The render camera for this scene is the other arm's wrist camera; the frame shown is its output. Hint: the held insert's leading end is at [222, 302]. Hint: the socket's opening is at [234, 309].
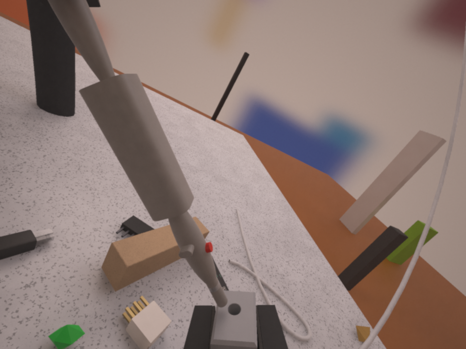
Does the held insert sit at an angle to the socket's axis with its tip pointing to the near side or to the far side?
Far side

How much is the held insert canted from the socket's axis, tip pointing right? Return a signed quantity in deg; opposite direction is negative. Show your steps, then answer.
Tip at [222, 302]
50 mm back along its center line: [148, 158]
If it were straight, that would be at [220, 141]
The difference has a component of 68.6 px left
At about 4.28 px/mm, that's 68.6 / 4.28 = 16.0 mm
Its tail end leans asin(16.0 / 50) = 19° that way, so its tip points right
Answer: 19

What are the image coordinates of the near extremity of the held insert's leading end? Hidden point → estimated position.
[222, 307]

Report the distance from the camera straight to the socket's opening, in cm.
8.1 cm

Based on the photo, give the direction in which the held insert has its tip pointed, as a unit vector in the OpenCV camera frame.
[0.32, 0.87, 0.37]

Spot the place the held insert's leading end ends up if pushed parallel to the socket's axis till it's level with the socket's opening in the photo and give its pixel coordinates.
[222, 308]
